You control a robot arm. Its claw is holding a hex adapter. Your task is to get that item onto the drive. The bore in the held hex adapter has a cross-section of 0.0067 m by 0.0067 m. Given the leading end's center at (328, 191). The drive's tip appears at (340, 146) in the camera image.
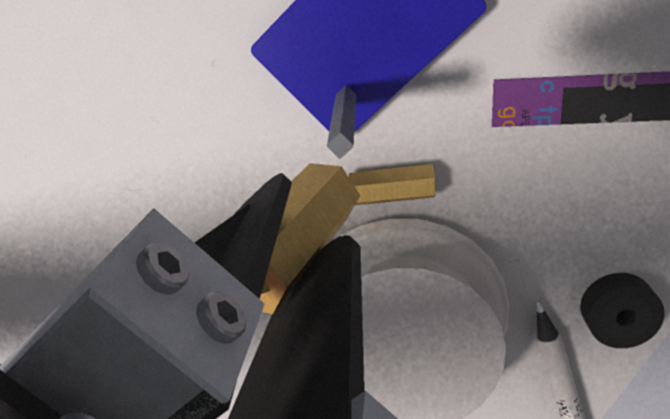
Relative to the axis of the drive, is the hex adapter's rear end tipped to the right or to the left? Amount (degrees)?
left, 20°

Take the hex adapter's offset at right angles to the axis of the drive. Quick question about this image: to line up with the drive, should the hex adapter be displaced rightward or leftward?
It should be displaced rightward.

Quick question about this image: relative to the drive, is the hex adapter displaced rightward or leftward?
It's displaced leftward.

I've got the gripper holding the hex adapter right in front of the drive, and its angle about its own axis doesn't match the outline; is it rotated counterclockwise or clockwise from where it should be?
It's rotated 10° clockwise from where it should be.

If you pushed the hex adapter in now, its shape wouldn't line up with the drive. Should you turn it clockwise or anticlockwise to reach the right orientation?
Turn it anticlockwise.

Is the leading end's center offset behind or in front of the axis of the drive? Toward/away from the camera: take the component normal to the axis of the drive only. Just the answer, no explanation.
in front

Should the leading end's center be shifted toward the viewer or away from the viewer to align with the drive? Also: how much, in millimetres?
away, 8.0 mm

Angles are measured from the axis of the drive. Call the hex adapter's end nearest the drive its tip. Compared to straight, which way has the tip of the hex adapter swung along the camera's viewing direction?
Toward the camera

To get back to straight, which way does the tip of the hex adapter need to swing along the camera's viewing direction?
Away from the camera

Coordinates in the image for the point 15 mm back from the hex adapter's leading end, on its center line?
(300, 223)

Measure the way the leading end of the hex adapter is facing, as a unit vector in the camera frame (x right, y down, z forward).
[0.42, -0.46, 0.78]

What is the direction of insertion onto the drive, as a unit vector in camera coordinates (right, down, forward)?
[0.08, -0.38, 0.92]

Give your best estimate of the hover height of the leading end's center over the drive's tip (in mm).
60.2 mm

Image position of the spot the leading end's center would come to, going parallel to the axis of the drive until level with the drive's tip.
(338, 121)

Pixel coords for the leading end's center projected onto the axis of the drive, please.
(330, 223)

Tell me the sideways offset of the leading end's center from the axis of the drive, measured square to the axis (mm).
8.1 mm
